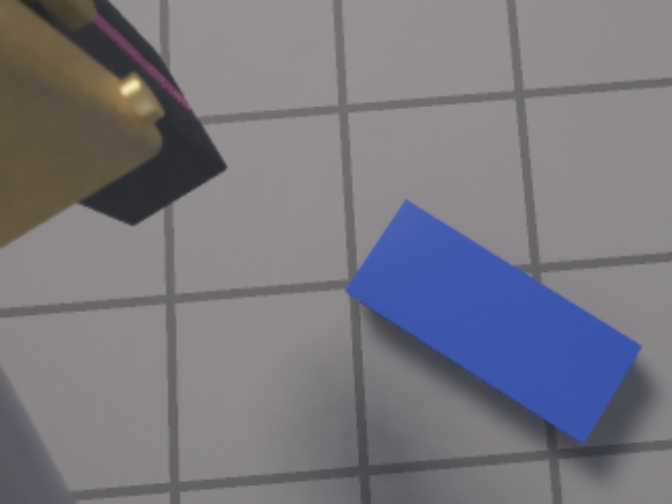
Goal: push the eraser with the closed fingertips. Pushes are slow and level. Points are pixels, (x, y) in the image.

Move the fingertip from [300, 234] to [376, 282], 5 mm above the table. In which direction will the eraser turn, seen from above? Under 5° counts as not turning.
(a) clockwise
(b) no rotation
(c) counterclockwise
b
